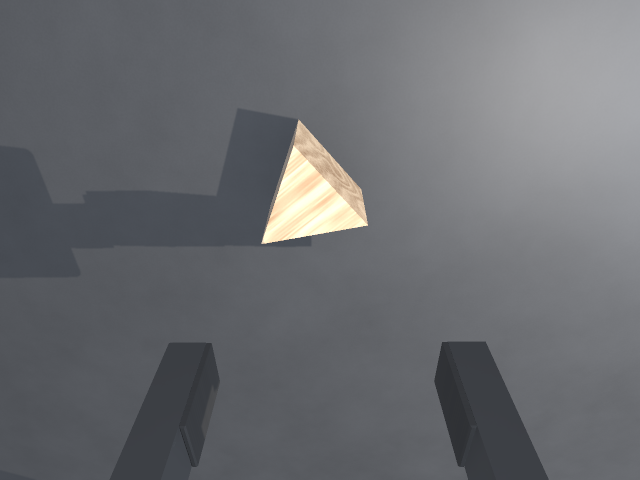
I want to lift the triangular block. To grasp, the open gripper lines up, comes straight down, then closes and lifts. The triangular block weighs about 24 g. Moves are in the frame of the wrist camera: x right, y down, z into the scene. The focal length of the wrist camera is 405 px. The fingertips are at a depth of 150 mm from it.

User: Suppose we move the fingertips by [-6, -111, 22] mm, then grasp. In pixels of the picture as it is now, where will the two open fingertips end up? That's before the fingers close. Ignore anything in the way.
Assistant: [216, 85] and [408, 83]

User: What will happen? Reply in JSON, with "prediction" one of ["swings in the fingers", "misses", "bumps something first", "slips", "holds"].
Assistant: {"prediction": "misses"}
